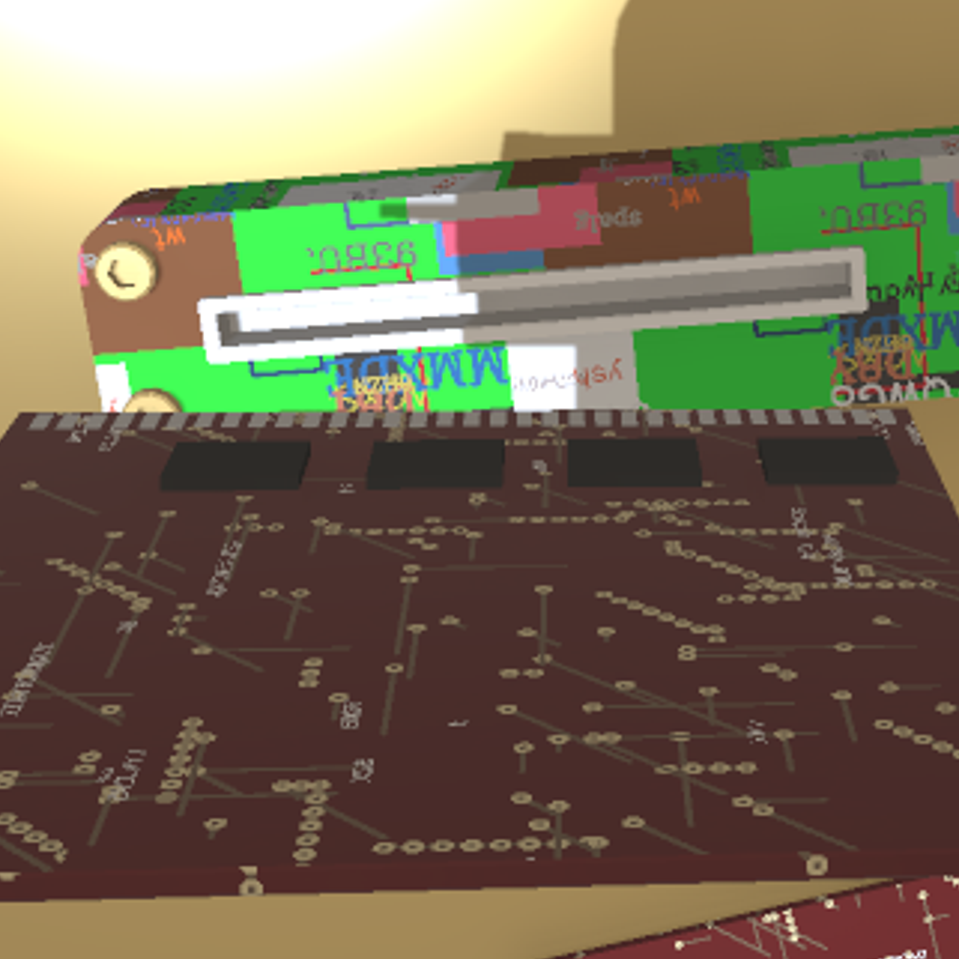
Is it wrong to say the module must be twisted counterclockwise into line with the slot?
No

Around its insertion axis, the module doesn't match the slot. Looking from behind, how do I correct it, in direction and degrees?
Counter-clockwise by 5.5°

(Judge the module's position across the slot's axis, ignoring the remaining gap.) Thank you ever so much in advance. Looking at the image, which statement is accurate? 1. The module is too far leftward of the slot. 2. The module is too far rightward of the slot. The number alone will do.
1

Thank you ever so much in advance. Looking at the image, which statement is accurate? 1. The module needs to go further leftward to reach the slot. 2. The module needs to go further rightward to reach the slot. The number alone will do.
2

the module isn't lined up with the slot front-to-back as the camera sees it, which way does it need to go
back, away from the camera

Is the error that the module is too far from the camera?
No

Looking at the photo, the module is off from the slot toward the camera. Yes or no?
Yes

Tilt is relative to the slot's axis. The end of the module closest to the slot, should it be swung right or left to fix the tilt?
It should be swung right.
